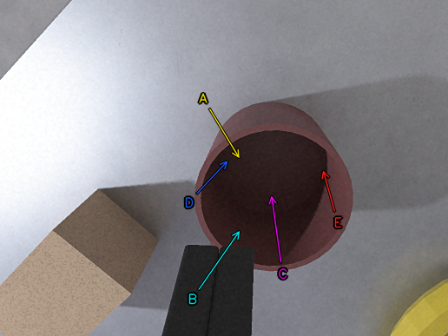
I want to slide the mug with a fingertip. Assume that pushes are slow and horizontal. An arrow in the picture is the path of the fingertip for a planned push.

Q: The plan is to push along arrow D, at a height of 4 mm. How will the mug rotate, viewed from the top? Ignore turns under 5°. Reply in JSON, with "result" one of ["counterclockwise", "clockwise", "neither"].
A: {"result": "clockwise"}
